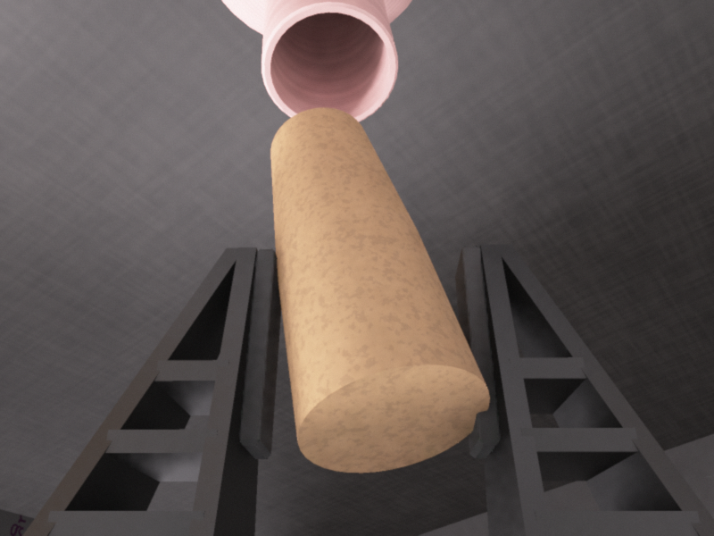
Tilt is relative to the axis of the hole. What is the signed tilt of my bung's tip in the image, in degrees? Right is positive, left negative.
-7°
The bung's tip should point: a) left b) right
b
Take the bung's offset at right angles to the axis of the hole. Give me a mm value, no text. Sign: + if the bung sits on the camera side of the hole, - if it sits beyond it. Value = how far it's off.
-5.7
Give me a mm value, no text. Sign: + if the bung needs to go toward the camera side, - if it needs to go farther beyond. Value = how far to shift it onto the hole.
5.7
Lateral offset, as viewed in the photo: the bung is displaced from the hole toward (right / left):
Left
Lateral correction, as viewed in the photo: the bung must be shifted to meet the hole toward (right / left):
Right
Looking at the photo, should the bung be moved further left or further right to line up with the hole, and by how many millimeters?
Further right, 2.5 mm
